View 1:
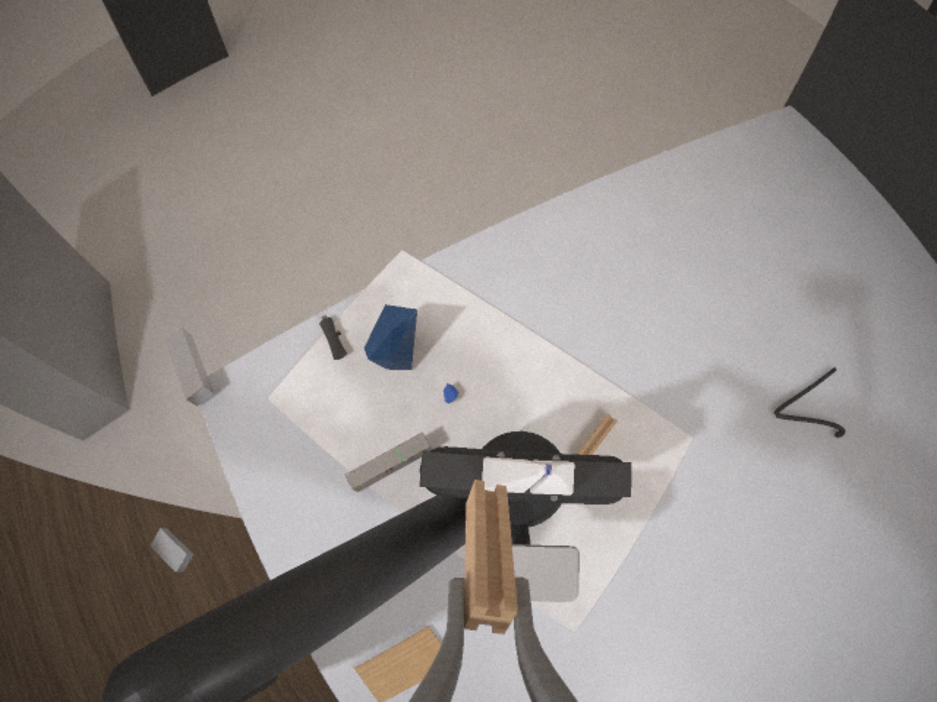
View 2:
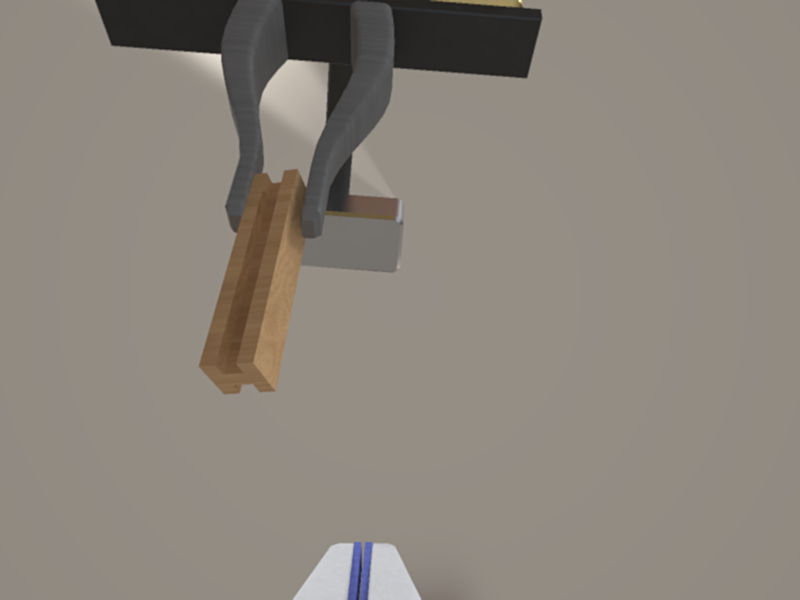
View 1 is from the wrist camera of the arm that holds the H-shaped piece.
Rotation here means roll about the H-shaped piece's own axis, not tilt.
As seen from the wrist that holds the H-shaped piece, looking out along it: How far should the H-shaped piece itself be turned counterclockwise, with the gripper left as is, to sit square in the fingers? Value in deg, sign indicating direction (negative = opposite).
15
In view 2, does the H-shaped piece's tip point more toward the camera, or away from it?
toward
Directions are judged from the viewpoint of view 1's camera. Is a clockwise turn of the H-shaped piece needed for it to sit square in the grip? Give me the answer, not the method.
no
